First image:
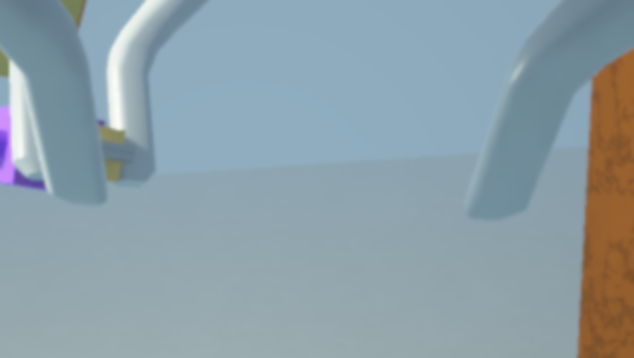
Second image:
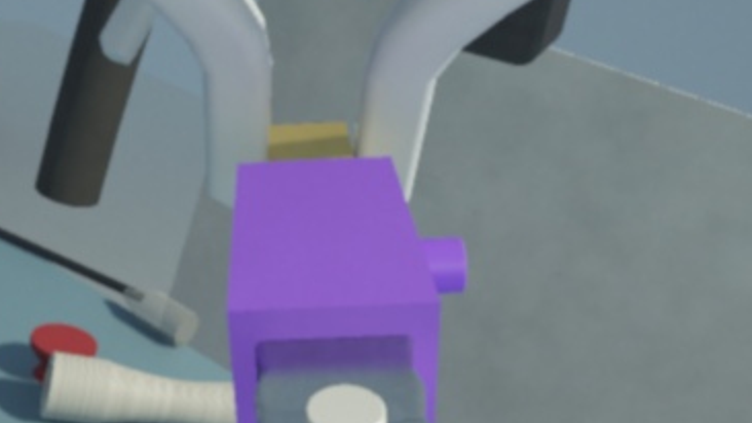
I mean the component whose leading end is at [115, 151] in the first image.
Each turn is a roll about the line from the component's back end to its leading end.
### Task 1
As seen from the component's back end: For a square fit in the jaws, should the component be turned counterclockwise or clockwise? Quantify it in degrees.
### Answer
5° clockwise

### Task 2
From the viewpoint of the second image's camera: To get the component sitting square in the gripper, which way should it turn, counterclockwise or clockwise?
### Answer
clockwise
